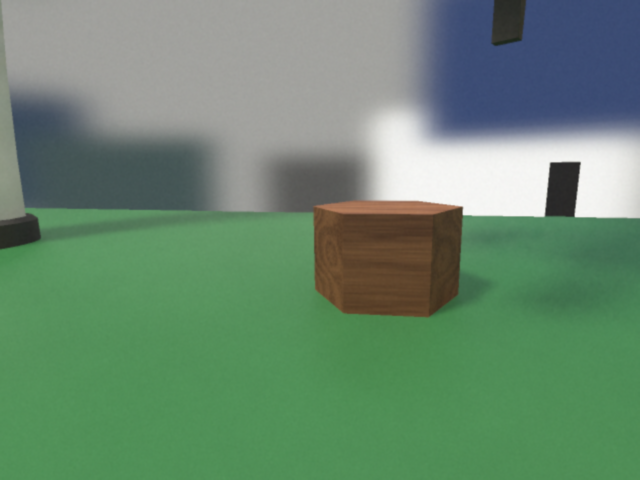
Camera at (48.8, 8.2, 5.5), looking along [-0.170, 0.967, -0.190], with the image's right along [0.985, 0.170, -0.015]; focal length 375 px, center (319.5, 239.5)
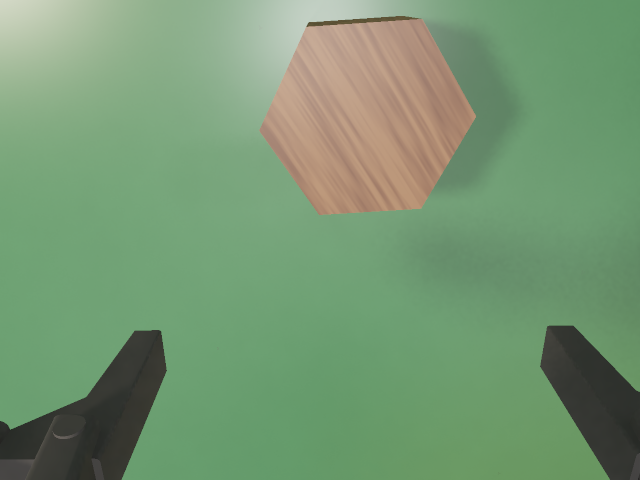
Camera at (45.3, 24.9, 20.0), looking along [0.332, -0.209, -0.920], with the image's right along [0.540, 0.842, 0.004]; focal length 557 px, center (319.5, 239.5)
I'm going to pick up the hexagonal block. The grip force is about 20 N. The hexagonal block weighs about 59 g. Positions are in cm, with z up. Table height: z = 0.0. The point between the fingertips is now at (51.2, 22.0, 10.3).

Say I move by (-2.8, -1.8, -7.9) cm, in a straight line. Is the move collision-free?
No
